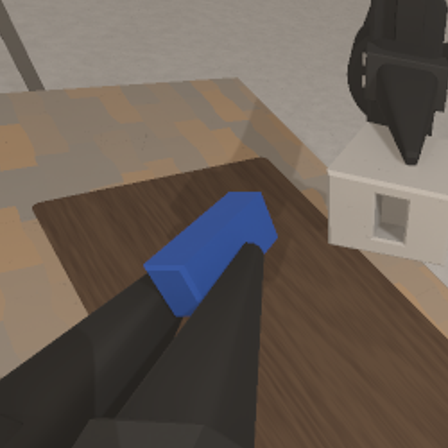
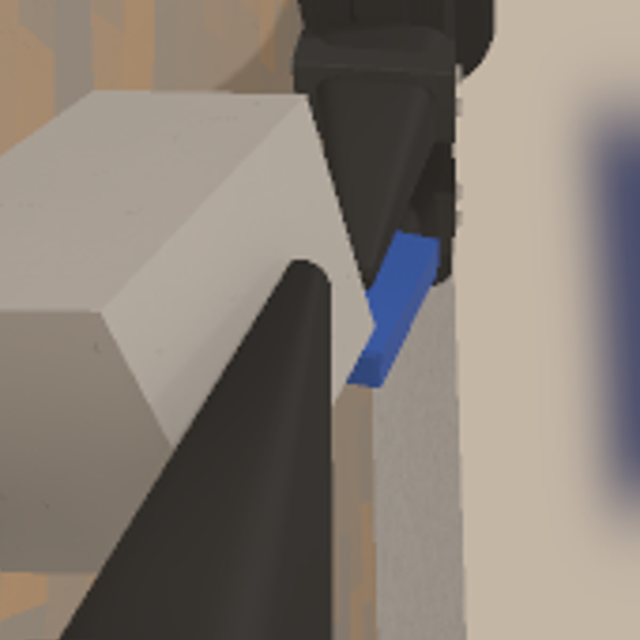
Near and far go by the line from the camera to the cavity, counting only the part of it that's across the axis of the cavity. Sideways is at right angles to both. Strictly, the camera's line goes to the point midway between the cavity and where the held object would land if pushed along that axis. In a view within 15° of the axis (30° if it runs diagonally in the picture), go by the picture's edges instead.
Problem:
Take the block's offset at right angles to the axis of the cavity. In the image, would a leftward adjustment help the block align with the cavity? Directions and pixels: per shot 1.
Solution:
No

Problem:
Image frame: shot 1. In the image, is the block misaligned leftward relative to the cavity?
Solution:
Yes

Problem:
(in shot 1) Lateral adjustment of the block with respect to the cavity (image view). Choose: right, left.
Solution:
Right

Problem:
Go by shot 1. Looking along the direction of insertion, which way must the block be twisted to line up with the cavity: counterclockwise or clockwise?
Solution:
clockwise

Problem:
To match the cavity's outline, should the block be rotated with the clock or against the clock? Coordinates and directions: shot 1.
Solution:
with
